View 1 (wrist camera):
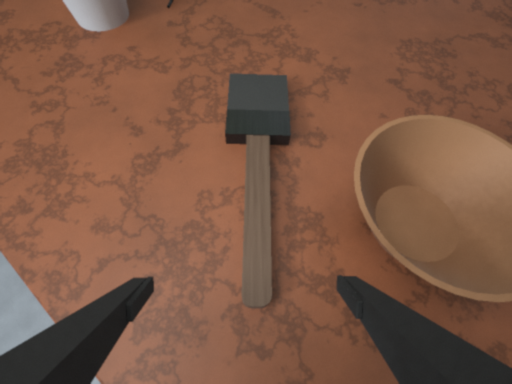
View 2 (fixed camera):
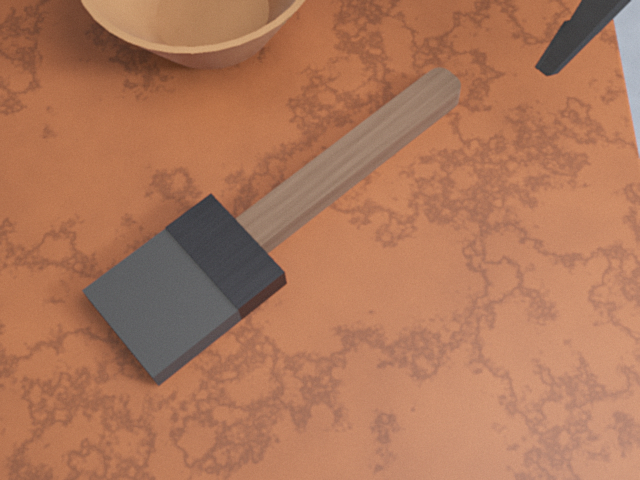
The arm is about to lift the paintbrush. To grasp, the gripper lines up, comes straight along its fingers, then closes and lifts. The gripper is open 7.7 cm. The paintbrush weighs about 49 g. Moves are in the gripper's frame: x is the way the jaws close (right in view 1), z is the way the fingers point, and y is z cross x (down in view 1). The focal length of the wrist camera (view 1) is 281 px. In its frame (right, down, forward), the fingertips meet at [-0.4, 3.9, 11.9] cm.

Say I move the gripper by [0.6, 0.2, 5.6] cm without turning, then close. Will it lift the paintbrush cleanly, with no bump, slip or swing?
No
